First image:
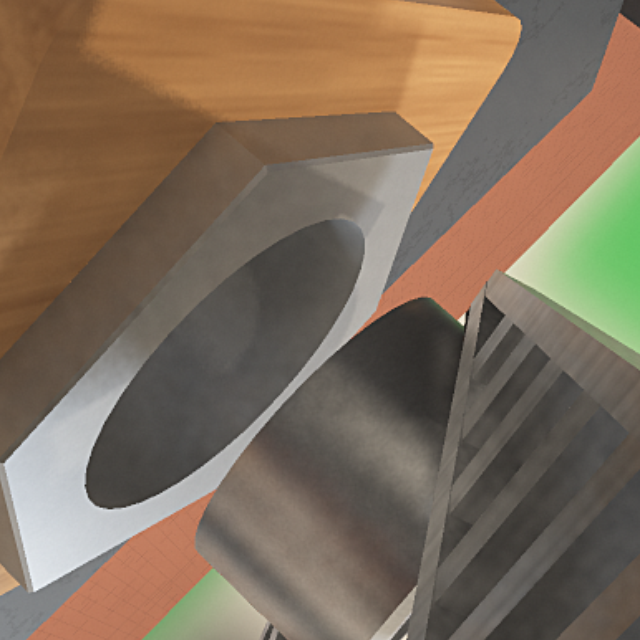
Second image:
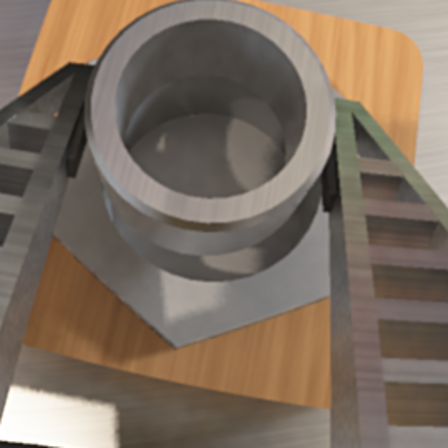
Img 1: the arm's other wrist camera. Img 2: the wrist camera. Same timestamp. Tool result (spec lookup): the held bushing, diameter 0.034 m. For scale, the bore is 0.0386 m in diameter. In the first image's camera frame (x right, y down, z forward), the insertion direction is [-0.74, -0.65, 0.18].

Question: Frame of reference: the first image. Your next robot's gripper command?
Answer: It's lined up and straight, so slide it straight in.
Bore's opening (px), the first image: [235, 368]
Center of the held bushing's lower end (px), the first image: [322, 428]
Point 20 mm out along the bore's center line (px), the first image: [378, 498]
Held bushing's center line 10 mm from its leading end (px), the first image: [395, 495]
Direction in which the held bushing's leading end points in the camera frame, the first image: [-0.74, -0.65, 0.18]
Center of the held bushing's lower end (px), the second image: [205, 149]
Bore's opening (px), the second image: [212, 171]
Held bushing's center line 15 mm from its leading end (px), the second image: [209, 116]
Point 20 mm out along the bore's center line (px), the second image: [220, 132]
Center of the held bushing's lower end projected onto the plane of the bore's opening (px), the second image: [202, 169]
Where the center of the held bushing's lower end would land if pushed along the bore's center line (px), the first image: [242, 355]

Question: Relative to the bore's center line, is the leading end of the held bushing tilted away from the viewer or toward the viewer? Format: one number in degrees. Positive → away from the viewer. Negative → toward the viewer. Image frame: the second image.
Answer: 0
